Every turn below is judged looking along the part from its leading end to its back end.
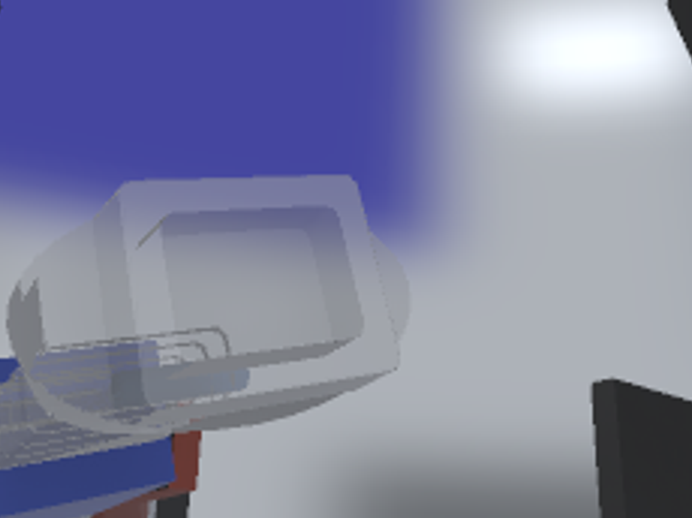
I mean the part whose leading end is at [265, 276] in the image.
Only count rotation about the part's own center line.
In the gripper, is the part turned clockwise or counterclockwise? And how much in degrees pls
Counterclockwise, 13.2°

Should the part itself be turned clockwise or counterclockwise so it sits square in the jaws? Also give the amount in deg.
Clockwise, 13.2°
